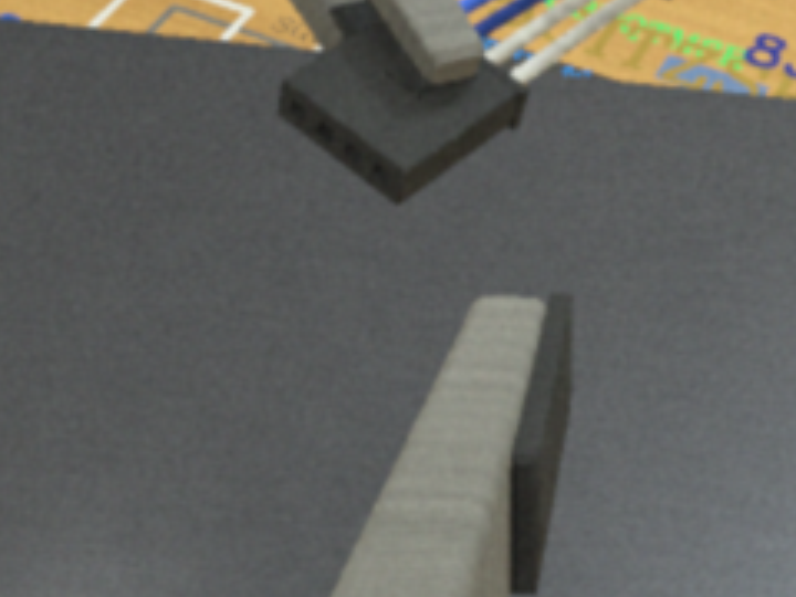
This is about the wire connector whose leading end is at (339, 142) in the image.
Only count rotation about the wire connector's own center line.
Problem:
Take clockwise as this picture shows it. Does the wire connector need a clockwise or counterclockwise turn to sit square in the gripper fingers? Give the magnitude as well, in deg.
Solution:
clockwise, 4°
